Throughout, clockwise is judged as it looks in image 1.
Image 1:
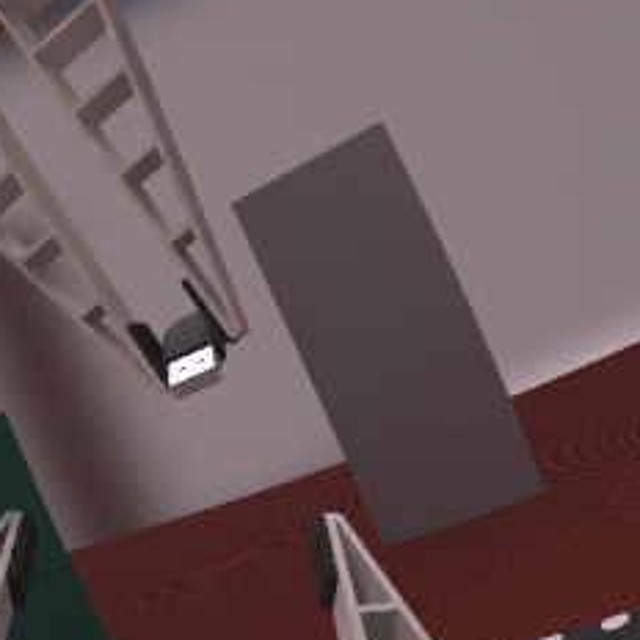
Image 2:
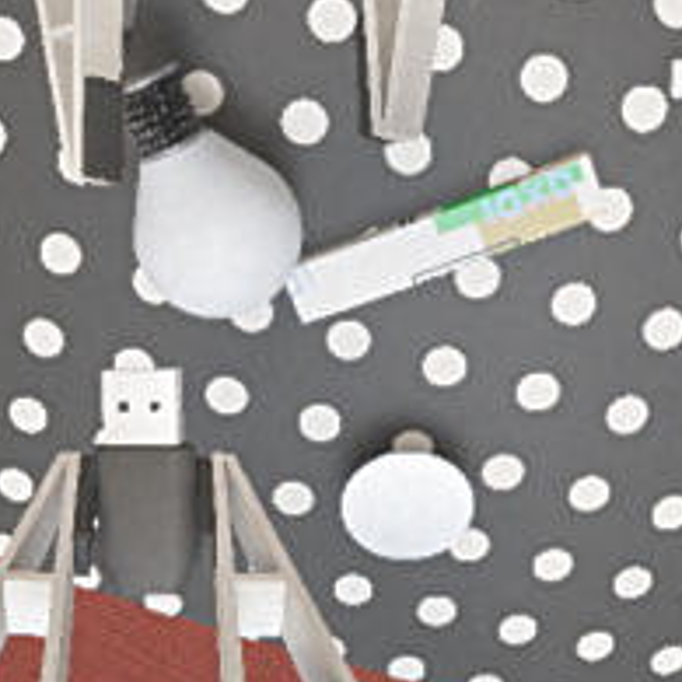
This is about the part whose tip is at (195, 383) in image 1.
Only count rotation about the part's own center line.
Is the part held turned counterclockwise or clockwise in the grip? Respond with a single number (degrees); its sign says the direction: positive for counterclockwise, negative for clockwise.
-15
